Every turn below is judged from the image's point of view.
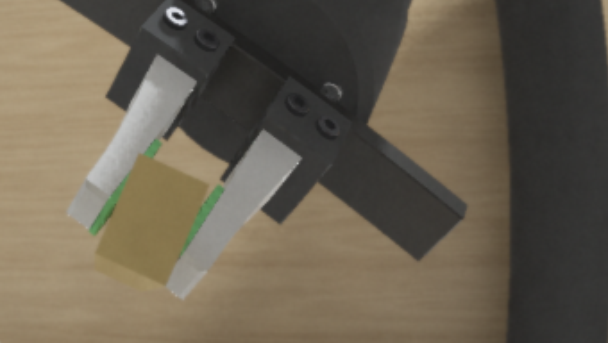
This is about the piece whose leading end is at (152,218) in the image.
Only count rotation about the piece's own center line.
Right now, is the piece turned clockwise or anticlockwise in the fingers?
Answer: anticlockwise
